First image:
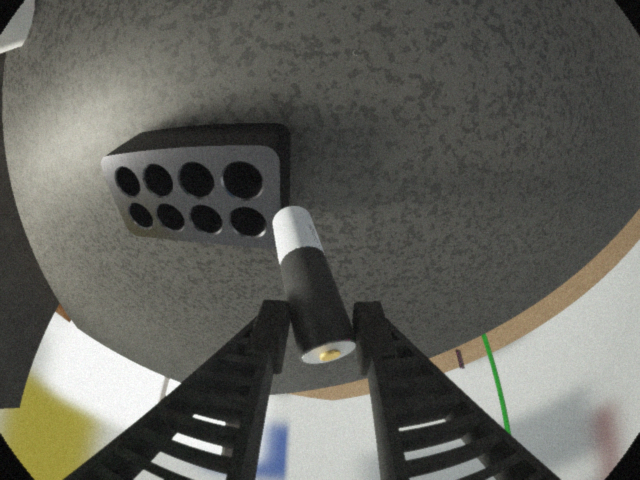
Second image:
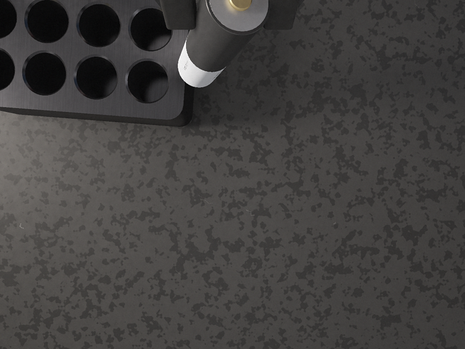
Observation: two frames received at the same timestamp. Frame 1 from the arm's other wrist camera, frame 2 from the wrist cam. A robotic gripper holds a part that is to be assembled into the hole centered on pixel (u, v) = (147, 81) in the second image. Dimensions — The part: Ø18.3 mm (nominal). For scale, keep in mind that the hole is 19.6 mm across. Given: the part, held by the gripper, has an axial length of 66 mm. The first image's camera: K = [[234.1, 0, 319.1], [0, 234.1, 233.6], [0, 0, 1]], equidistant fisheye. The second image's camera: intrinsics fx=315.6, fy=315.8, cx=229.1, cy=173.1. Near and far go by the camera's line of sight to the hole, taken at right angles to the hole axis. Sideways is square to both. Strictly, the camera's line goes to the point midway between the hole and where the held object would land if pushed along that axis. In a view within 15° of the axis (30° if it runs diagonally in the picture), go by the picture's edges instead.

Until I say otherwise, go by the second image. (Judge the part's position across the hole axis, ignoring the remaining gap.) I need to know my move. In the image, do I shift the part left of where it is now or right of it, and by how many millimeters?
Left of it, 25 mm
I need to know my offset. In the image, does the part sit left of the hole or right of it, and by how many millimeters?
Right of it, 25 mm
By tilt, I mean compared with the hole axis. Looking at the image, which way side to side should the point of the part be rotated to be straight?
Right
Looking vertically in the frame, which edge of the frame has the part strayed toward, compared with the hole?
The top edge
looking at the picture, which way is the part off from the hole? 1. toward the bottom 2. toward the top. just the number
2
